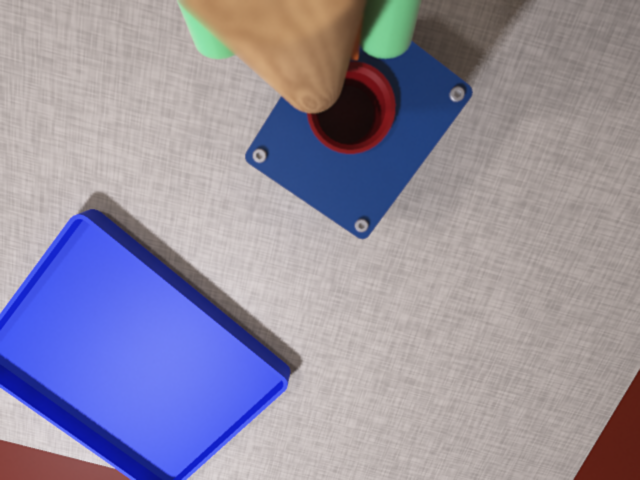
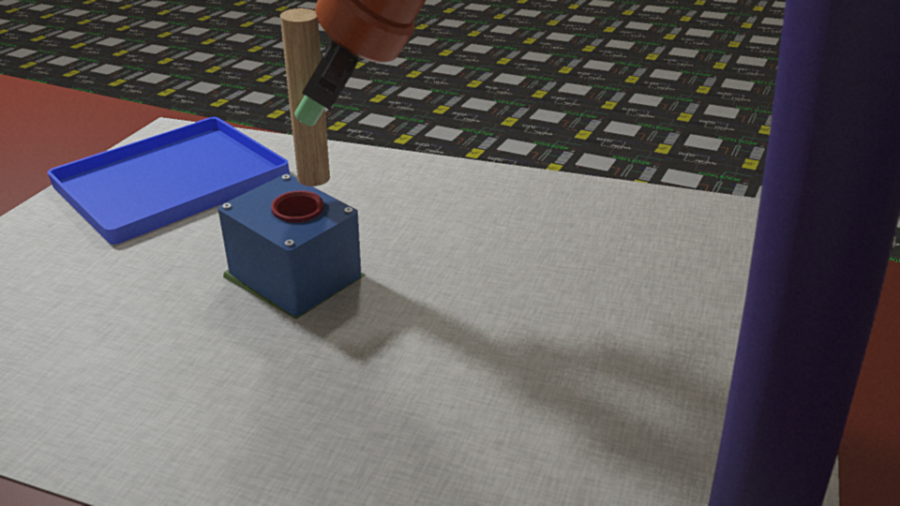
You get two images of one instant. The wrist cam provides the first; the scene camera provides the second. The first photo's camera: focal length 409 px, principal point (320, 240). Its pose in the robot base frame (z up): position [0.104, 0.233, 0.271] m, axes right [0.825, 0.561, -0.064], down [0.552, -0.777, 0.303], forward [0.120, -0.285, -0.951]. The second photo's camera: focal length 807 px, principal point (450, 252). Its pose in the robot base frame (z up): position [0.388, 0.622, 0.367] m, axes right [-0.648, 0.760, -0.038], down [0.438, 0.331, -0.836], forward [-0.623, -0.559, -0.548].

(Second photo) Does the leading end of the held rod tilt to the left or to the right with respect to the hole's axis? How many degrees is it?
0 degrees
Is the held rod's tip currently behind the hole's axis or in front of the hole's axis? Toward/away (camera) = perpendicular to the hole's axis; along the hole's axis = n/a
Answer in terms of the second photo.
behind
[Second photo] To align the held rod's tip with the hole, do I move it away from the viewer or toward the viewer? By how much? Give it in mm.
11 mm toward
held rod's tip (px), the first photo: (312, 80)
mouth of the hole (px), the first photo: (350, 108)
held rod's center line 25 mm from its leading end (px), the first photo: (308, 69)
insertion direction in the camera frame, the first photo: [0.02, -0.24, 0.97]
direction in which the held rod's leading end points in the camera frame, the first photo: [0.02, -0.24, 0.97]
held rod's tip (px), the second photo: (313, 178)
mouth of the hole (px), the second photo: (297, 204)
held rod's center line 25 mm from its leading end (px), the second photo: (310, 145)
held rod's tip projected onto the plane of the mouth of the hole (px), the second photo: (315, 193)
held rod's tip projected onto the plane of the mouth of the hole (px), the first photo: (313, 85)
